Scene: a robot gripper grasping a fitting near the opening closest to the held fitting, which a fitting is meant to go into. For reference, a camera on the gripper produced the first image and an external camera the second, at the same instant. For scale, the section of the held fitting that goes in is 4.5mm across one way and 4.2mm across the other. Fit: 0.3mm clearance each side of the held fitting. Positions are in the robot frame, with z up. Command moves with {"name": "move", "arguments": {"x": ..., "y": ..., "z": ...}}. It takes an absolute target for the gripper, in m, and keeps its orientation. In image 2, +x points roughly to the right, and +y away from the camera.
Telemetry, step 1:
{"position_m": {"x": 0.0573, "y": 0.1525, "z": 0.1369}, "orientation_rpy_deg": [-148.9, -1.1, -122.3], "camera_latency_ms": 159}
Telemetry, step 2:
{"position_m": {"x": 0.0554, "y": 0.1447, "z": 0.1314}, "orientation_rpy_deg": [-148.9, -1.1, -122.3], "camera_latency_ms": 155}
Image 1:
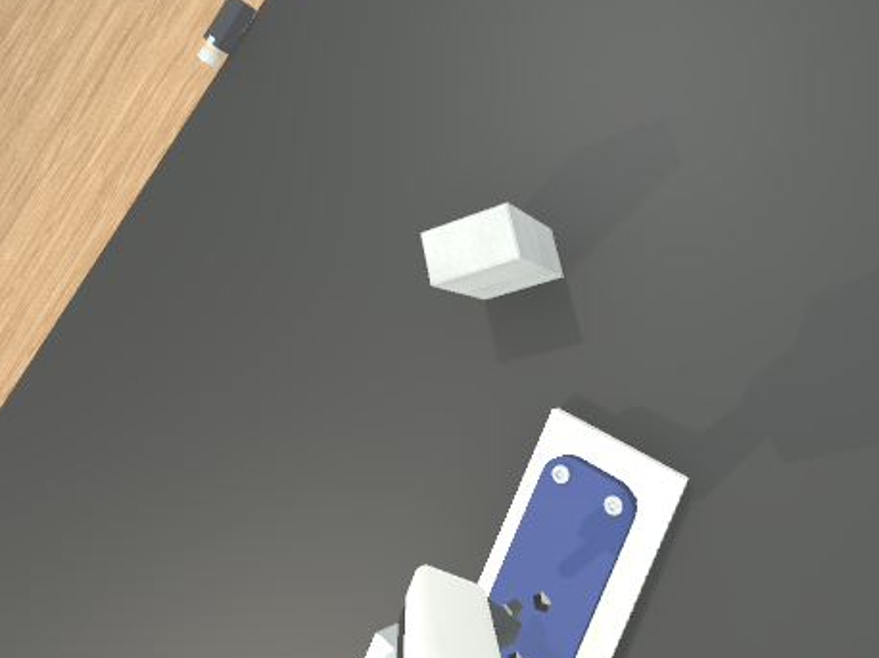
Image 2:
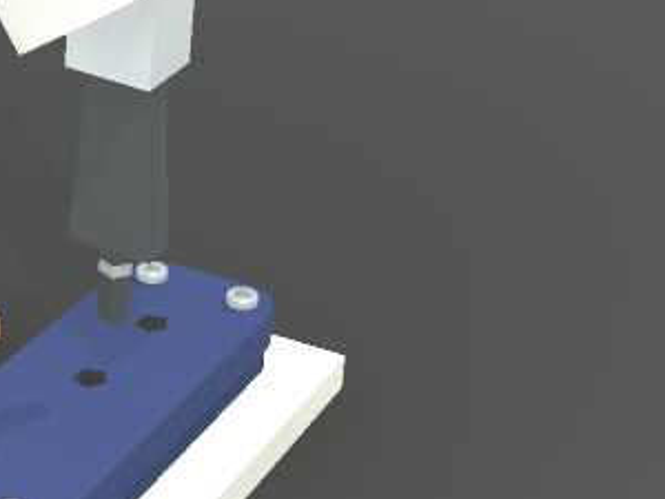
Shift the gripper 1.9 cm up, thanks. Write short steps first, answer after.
Now at {"x": 0.0554, "y": 0.1447, "z": 0.1314}
Move by {"x": 0.0000, "y": 0.0000, "z": 0.0190}
x: 0.0554 + 0.0000 = 0.0554
y: 0.1447 + 0.0000 = 0.1447
z: 0.1314 + 0.0190 = 0.1504
=> {"name": "move", "arguments": {"x": 0.0554, "y": 0.1447, "z": 0.1504}}
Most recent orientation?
[-148.9, -1.1, -122.3]
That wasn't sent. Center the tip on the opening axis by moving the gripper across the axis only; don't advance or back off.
{"name": "move", "arguments": {"x": 0.0524, "y": 0.1463, "z": 0.1314}}
